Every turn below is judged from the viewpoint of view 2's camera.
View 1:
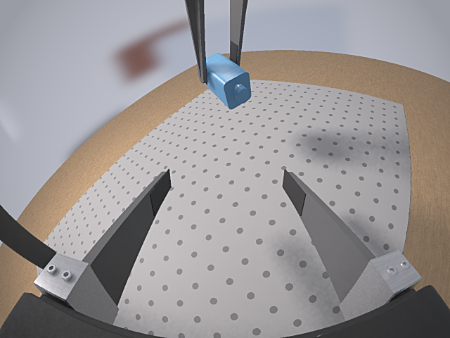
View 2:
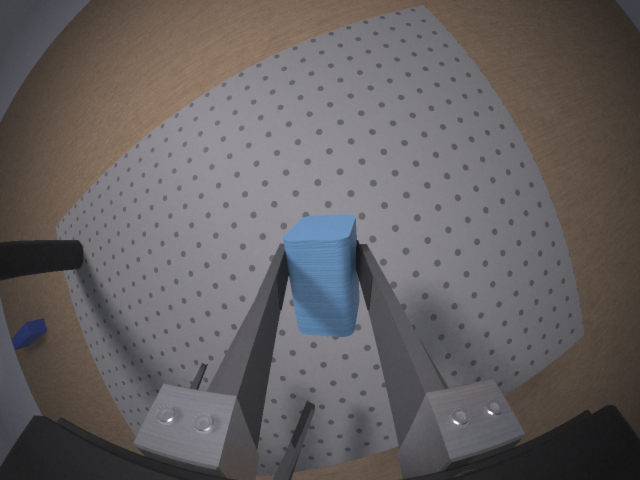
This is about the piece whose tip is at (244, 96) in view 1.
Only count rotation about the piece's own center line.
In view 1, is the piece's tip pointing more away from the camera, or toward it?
Toward
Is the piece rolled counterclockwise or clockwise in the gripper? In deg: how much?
13° clockwise
